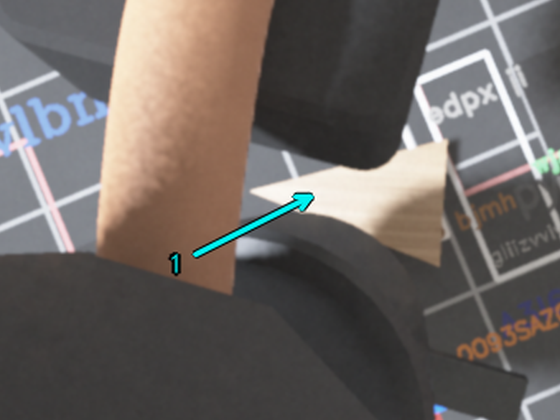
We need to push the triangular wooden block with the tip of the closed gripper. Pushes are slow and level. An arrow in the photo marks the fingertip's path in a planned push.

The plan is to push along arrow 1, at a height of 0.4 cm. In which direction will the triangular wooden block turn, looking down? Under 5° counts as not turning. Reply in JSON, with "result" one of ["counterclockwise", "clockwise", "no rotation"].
{"result": "clockwise"}
